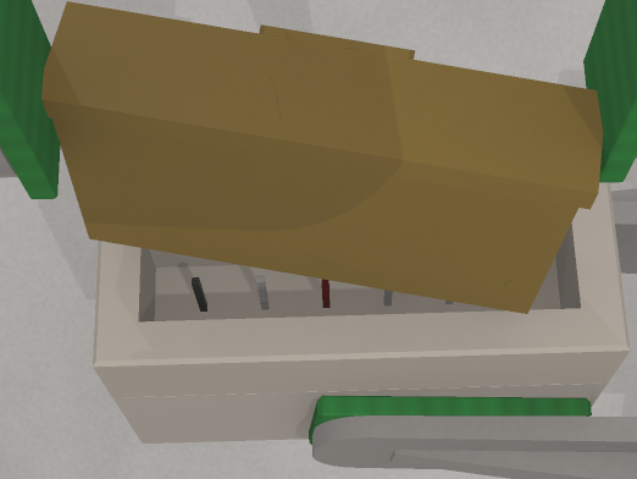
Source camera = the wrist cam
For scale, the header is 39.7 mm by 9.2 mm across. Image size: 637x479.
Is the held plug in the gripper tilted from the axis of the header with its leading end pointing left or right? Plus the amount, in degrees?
Left, 4°

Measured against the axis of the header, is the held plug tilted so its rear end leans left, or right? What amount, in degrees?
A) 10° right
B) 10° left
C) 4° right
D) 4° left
C

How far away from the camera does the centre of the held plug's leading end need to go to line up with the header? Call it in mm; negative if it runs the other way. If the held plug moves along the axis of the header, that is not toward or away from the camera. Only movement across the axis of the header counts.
-2

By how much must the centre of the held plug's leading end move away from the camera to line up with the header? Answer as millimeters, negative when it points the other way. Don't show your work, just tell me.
-2

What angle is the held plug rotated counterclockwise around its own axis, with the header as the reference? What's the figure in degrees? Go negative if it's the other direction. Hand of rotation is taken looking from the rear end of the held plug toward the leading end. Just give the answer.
-11

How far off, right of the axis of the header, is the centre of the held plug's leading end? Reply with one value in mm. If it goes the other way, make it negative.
-4

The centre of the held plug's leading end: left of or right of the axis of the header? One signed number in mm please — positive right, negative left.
-4

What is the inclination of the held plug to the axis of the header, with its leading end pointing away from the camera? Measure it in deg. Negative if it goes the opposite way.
-4

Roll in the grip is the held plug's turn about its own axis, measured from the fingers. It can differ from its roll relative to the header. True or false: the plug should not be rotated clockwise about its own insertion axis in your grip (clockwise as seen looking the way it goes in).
True

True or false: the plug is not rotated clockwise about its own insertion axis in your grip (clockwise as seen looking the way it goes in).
False

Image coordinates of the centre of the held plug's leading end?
(315, 237)

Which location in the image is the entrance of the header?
(357, 268)

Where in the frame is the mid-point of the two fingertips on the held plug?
(325, 130)

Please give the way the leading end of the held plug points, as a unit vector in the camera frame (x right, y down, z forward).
[-0.05, 0.37, 0.93]

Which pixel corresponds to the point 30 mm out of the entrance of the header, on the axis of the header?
(362, 53)

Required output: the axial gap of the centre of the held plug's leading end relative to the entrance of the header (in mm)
2 mm

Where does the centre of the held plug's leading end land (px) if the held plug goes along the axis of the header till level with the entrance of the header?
(316, 249)
